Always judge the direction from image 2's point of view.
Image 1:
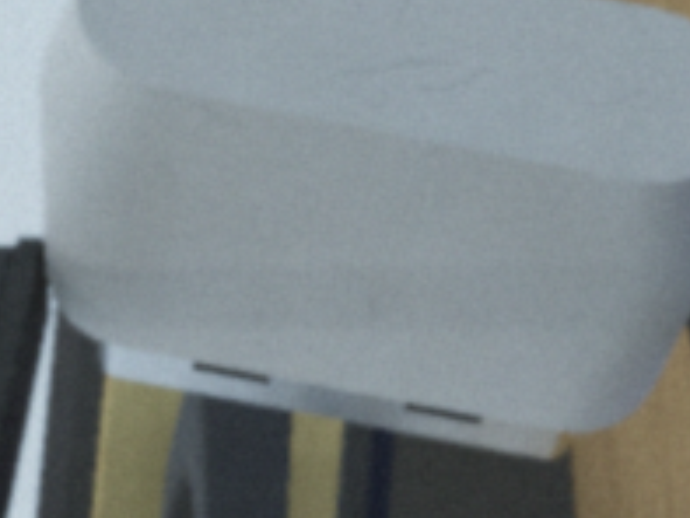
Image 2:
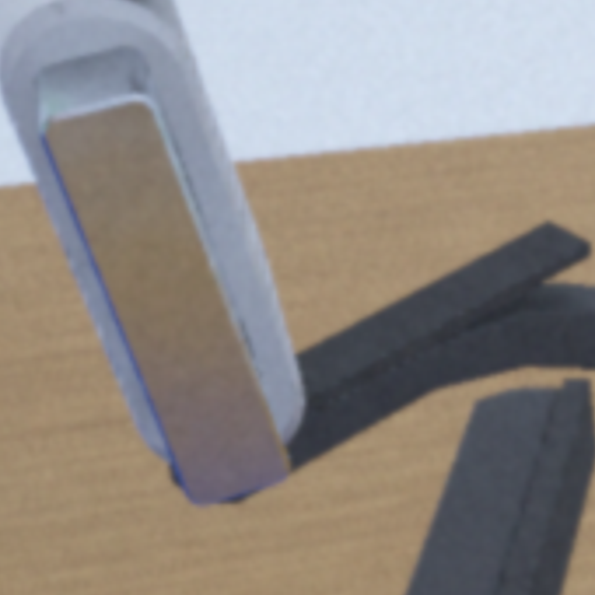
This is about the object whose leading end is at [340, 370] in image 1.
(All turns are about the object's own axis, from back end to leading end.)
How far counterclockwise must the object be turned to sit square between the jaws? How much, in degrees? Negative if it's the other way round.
-10
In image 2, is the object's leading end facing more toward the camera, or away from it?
Toward
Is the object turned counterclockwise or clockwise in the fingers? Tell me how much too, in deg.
Counterclockwise, 10°
